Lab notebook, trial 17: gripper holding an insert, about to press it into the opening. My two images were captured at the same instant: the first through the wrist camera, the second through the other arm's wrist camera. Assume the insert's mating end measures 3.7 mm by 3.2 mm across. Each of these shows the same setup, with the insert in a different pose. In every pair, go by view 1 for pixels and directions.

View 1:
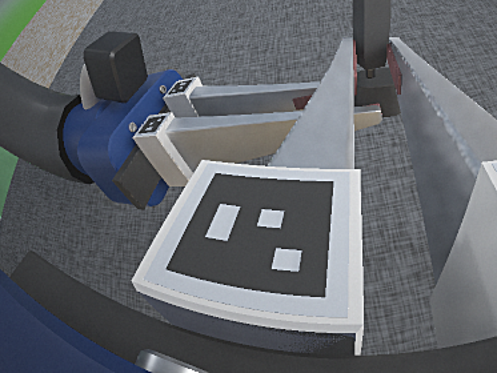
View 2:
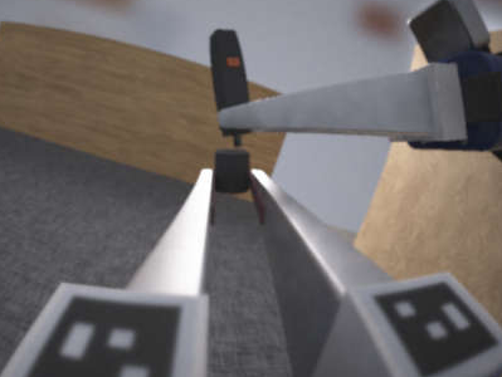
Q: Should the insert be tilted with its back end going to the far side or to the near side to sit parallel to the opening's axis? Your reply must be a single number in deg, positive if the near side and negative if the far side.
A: 8
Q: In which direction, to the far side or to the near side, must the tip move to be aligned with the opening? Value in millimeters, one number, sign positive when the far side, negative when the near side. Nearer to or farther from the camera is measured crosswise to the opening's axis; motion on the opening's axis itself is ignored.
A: 3.5
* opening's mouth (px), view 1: (370, 76)

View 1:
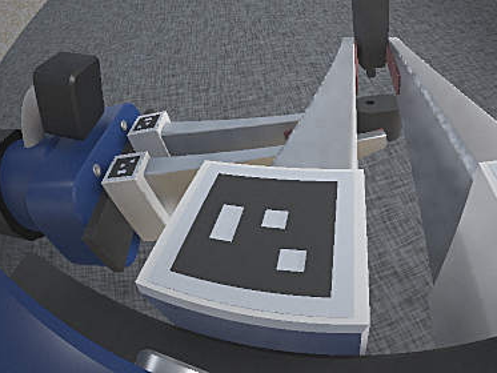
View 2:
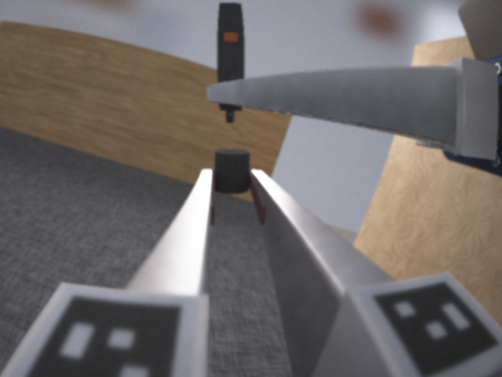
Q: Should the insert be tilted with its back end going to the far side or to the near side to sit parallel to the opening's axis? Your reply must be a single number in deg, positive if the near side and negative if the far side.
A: -1
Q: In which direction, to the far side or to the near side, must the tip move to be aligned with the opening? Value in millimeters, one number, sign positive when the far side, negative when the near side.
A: -0.1
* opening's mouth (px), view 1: (370, 102)

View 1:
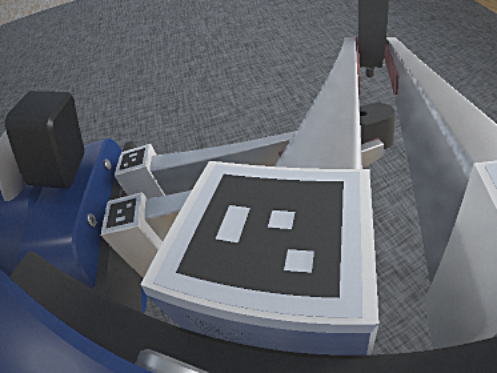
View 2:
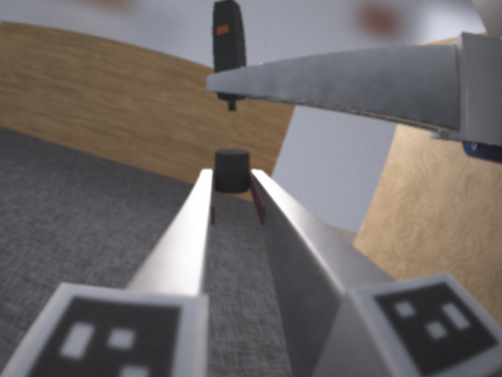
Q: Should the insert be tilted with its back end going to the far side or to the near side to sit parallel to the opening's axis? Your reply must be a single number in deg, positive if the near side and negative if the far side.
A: 4
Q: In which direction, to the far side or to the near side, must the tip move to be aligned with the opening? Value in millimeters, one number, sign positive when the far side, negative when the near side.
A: -0.5
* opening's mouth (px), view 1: (362, 113)
